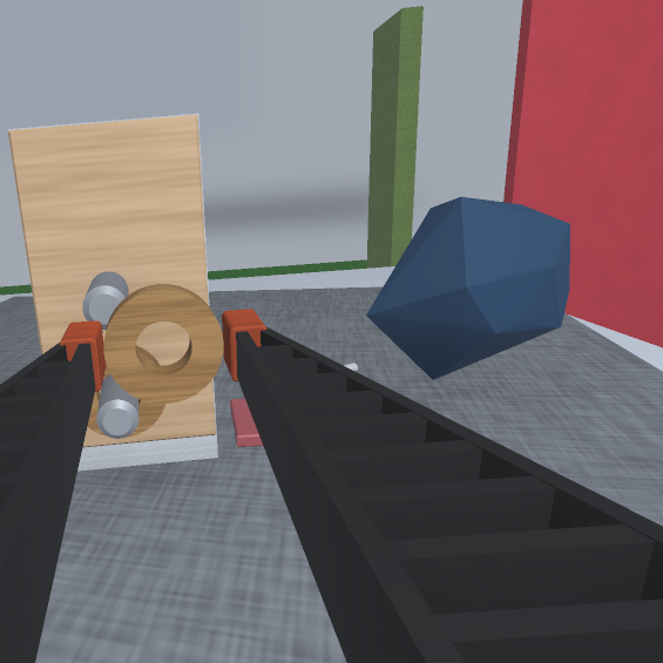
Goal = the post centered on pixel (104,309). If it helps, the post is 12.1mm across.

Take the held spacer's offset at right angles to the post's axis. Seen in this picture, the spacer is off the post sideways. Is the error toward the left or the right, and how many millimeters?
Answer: Toward the right, 15 mm
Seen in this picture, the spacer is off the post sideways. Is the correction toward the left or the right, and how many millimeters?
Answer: Toward the left, 15 mm
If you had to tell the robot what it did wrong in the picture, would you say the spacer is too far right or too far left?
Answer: I'd say it's too far right.
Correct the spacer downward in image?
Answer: No
